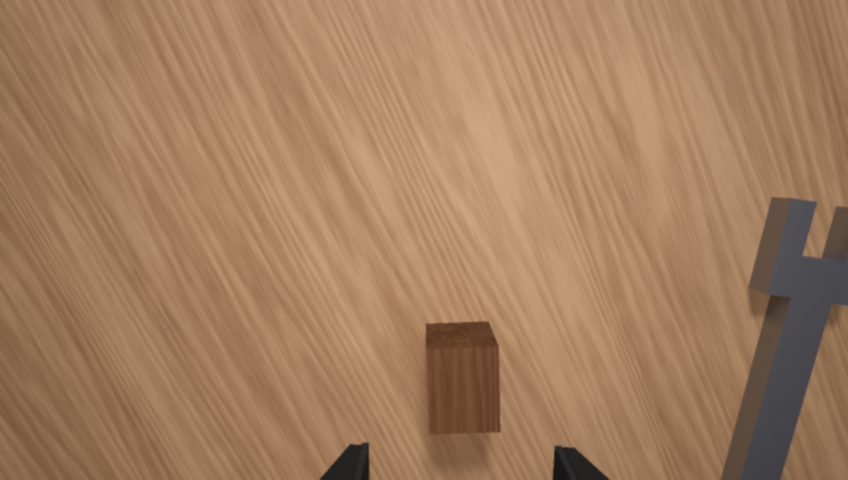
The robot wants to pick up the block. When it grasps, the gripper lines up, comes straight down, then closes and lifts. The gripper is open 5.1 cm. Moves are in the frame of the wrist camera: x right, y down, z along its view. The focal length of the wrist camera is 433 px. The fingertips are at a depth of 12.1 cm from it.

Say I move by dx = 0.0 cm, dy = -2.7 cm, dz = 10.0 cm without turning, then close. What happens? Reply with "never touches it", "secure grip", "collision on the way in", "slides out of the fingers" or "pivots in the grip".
never touches it
